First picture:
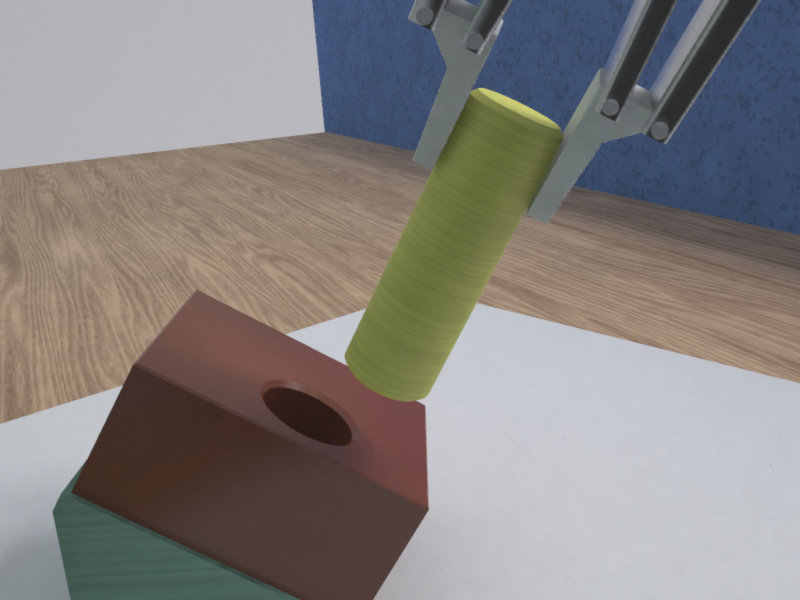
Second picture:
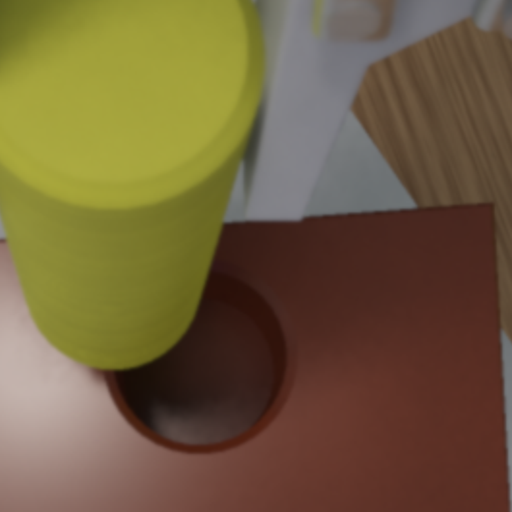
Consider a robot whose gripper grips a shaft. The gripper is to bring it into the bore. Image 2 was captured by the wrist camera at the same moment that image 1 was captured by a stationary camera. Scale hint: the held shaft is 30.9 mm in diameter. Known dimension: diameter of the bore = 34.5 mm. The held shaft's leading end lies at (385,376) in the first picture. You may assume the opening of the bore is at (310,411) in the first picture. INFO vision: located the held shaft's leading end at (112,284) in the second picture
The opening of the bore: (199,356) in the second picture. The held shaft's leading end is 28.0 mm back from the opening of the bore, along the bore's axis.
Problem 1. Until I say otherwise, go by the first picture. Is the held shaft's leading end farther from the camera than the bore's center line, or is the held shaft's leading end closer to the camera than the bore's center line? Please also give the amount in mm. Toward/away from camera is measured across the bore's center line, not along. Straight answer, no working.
9.1 mm closer
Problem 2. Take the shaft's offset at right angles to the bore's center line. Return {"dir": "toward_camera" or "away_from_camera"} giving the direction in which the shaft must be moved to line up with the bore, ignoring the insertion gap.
{"dir": "away_from_camera"}
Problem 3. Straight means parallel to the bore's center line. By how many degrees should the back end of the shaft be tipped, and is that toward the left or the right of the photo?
3°, toward the right.
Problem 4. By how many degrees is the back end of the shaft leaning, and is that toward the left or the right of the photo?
3°, toward the left.
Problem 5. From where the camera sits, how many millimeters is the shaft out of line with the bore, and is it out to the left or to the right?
16.2 mm, to the right
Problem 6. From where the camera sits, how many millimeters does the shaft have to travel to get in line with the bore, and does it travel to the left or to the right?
16.2 mm, to the left
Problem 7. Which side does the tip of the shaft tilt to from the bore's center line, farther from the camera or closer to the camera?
Farther
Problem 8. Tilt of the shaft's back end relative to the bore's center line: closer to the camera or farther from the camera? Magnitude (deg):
5° closer
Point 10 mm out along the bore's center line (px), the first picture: (323,388)
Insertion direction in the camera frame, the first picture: [-0.48, 0.84, 0.26]
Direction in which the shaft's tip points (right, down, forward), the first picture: [-0.41, 0.84, 0.35]
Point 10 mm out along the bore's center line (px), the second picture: (199,351)
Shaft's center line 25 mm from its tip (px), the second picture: (112,245)
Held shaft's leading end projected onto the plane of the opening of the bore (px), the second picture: (120,305)
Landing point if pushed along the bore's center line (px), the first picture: (346,444)
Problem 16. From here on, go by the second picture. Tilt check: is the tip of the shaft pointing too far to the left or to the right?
left
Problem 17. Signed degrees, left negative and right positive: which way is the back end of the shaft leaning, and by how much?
+4°
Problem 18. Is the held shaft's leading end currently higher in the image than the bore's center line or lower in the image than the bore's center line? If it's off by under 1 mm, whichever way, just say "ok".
Higher
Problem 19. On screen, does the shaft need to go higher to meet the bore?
No
